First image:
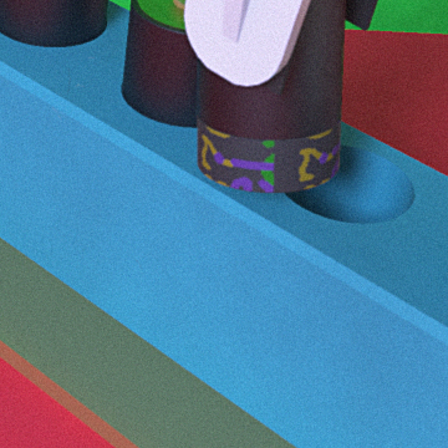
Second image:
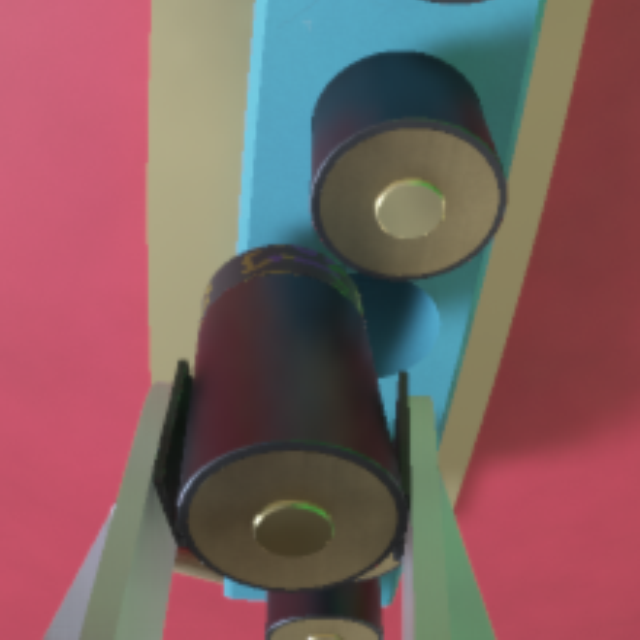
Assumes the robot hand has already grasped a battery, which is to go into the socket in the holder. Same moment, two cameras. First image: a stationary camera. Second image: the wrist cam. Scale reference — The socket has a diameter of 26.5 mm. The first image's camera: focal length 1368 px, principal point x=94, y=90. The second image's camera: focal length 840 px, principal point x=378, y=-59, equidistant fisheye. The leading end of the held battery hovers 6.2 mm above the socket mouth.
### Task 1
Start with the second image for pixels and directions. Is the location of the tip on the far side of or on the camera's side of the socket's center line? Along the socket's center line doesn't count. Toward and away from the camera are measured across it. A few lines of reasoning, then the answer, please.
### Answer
The second image: tip at x=281, y=312, socket at x=365, y=329
The first image: tip at x=267, y=164, socket at x=344, y=182
Let g be the gap along the axis, d the offset away from the second image's camera, and s the offset to the right in the second image
s ≈ -14.1 mm
In the second image it looks -3.4 mm out along the axis: 0.68 g + 0.74 d + 0.05 s = -3.4
In the first image it looks 0.3 mm out along the axis: 0.84 g - 0.22 d + 0.49 s = 0.3
Solving: g = 6.1 mm, d = -9.3 mm
Answer: camera's side

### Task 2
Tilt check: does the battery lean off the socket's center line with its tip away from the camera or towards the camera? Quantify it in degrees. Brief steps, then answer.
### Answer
If it were straight, the battery would be seen about 41° from end-on
It's seen about 31° from end-on
Its rear end leans 41 - 31 = 10° towards the camera, so its tip points away from the camera
Answer: 10° away

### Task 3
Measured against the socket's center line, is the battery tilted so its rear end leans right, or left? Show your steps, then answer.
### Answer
Tip at x=281, y=312
50 mm back along its center line: x=293, y=525
If it were straight, that would be at x=268, y=571
The difference has a component of 28.2 px right
At about 8.71 px/mm, that's 28.2 / 8.71 = 3.2 mm
Its rear end leans asin(3.2 / 50) = 4° that way, so its tip points left
Answer: right
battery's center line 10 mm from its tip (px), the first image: x=268, y=113
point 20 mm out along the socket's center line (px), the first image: x=363, y=91
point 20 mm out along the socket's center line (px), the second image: x=370, y=411
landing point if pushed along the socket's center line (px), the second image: x=282, y=289
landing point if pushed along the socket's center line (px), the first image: x=263, y=191

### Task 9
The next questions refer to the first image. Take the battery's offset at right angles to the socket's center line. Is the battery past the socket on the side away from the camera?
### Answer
No

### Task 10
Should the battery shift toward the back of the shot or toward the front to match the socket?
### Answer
Toward the back
